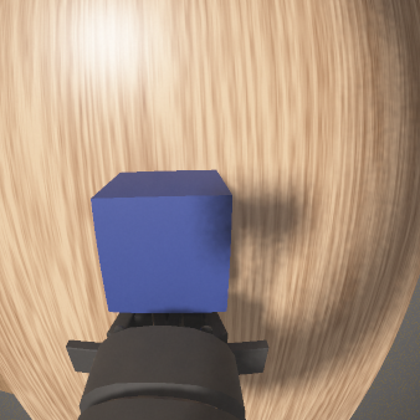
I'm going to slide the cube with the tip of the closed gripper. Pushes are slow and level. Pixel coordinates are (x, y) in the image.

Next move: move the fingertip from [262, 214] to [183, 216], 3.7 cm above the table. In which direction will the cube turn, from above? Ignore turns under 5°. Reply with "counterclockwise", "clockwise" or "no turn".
counterclockwise

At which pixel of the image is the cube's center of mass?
[167, 235]
